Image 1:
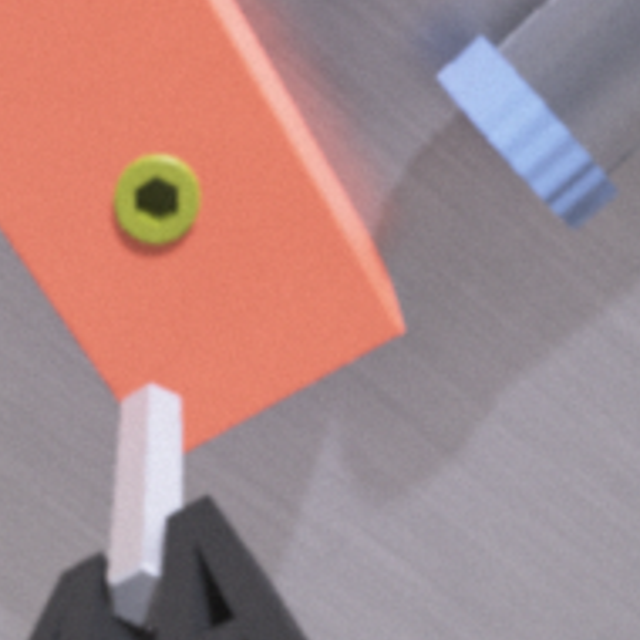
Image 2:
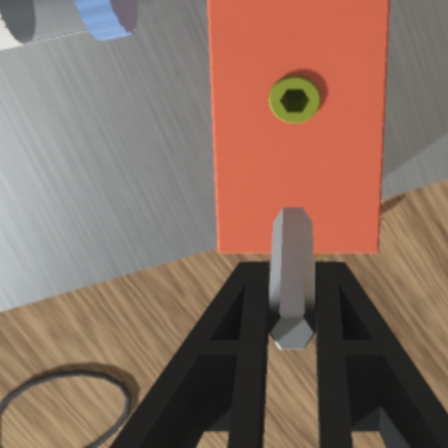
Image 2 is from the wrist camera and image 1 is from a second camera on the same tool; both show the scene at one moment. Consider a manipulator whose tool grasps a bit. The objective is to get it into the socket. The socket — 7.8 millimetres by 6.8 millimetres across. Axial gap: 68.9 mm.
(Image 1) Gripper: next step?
Swing the bit's tail end 3 degrees to the left and 4 degrees toward the top of the picture, pivoting on its tip. Move the bit 4 mm to the left and 6 mm toward the top of the picture. Then push it straight in.
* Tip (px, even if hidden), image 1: [151, 411]
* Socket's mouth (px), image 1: [156, 201]
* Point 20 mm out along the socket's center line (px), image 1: [147, 237]
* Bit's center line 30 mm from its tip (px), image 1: [146, 563]
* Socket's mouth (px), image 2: [294, 100]
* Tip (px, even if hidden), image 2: [293, 221]
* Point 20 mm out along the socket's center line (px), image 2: [294, 135]
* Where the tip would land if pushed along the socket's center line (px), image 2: [293, 75]
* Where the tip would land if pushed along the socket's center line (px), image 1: [182, 239]
